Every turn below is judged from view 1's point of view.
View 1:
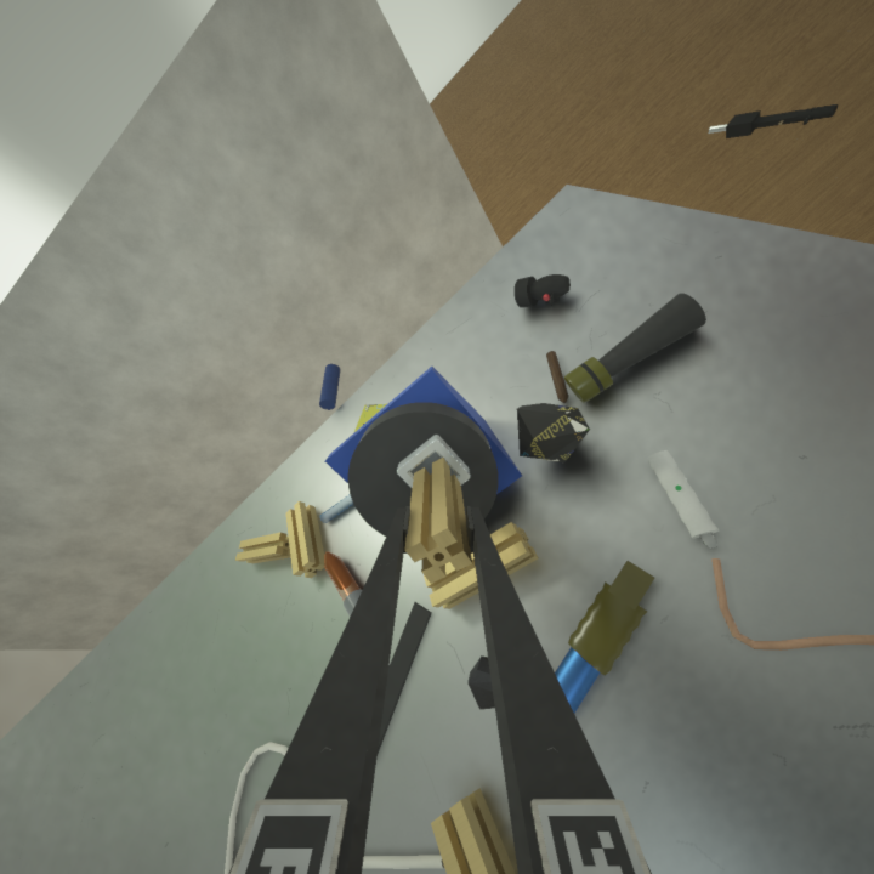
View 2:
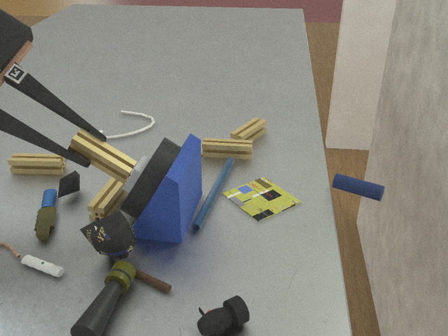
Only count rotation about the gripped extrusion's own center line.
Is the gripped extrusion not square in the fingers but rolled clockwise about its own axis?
No

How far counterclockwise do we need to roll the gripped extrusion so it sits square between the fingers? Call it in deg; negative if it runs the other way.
-31

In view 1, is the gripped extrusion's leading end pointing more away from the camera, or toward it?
Away
